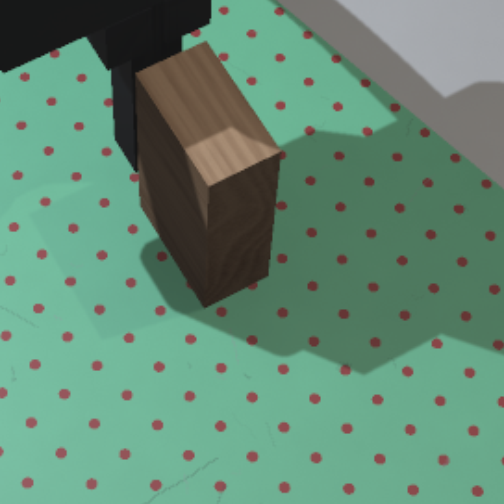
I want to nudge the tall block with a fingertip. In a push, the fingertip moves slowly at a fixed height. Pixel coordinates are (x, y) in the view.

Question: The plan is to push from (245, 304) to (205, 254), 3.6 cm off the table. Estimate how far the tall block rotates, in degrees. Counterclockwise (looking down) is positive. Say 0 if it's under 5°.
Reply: -8
